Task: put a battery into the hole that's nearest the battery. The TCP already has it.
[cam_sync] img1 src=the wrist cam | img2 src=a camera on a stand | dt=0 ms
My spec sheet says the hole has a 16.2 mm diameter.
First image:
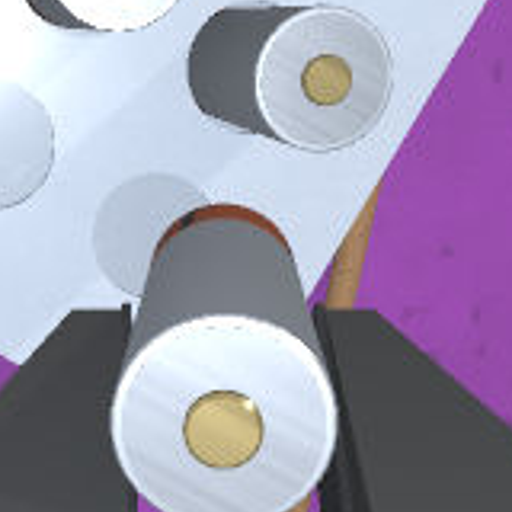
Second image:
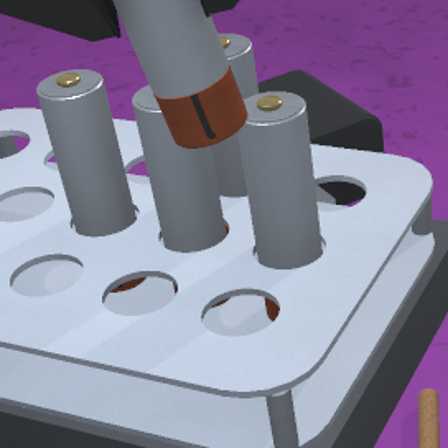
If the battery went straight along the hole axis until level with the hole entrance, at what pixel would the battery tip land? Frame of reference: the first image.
(160, 217)

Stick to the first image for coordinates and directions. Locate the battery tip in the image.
(222, 275)

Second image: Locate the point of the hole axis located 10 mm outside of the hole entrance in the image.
(233, 271)

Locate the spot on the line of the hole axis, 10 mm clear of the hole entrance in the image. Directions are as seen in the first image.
(167, 249)

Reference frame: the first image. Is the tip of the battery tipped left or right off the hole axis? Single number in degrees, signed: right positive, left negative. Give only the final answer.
11

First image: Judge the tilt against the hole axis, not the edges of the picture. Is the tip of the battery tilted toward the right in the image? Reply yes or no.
yes

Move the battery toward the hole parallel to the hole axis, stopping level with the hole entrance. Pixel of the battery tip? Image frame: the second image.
(242, 304)

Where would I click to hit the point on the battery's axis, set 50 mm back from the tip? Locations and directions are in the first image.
(223, 426)

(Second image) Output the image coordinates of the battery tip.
(211, 127)

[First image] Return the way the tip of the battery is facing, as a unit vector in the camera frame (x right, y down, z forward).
[0.09, -0.29, 0.95]

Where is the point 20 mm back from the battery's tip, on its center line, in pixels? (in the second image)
(169, 25)

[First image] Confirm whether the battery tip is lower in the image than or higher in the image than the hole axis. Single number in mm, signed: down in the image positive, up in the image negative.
-2.4

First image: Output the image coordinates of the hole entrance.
(155, 236)

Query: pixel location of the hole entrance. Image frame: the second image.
(240, 311)
